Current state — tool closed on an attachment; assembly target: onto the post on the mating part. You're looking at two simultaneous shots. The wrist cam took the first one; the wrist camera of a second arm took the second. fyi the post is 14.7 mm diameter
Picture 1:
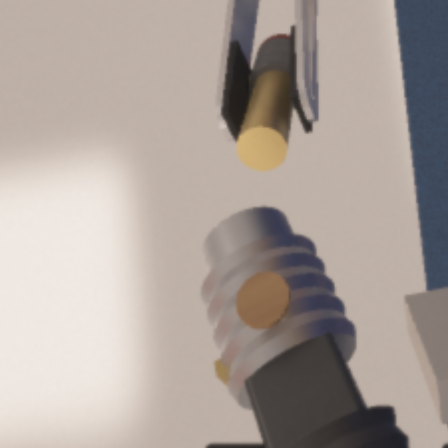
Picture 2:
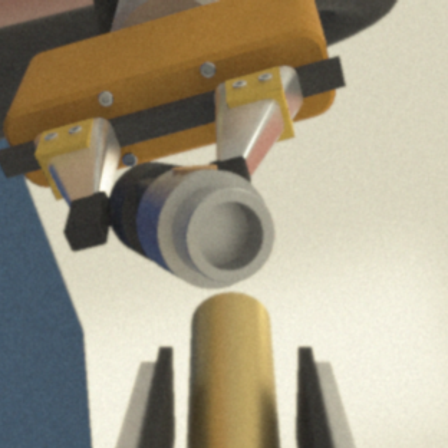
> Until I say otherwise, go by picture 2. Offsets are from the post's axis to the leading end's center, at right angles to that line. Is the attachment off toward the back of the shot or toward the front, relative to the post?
Toward the back

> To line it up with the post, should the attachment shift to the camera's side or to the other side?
the camera's side

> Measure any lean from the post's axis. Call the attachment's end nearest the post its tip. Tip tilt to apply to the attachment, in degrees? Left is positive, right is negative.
+19°

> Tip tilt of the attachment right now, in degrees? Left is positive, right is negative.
-19°

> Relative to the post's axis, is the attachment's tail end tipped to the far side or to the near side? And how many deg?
24° to the far side

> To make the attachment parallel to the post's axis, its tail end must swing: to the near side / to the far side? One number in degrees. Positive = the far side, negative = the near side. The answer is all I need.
-24
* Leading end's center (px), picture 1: (245, 235)
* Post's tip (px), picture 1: (261, 149)
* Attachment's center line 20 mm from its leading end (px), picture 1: (275, 312)
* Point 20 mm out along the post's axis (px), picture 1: (252, 189)
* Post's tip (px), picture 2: (230, 324)
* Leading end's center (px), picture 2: (231, 236)
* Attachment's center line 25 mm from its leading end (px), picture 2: (196, 224)
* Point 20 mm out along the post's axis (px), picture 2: (229, 263)
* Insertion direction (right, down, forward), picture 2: [0.02, 0.62, -0.78]
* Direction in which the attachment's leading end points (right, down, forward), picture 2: [0.34, 0.23, -0.91]
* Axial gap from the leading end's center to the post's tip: 34.7 mm
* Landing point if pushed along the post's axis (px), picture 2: (233, 336)
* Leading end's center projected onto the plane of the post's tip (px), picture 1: (263, 157)

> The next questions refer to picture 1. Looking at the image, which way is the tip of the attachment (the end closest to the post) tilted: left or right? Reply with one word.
left

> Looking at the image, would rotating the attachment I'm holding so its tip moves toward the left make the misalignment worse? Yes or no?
Yes

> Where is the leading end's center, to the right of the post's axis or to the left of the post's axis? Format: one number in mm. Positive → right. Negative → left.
0.8

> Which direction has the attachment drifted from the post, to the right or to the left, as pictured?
It has drifted to the right.
